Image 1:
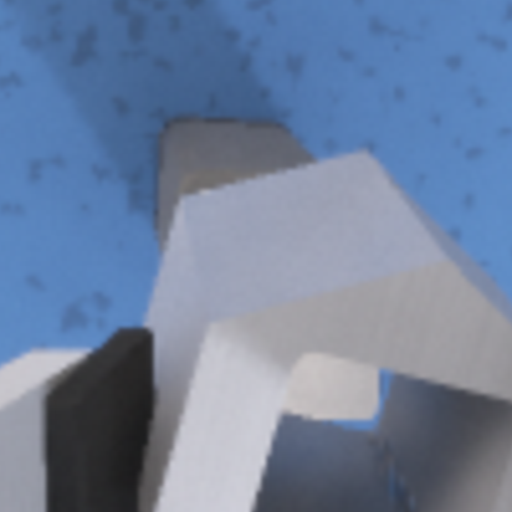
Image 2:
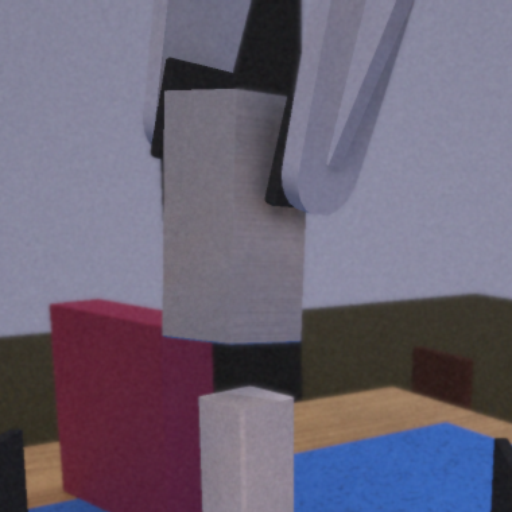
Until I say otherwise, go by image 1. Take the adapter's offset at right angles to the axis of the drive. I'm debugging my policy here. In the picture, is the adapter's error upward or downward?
Upward
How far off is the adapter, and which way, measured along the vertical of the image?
2.7 mm toward the top
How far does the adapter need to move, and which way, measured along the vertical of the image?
2.7 mm toward the bottom
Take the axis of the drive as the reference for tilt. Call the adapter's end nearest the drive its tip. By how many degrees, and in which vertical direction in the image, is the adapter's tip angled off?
4.0° up
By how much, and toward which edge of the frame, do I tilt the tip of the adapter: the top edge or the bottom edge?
4.0° toward the bottom edge
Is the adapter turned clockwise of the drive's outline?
Yes.
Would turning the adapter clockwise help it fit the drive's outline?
No.
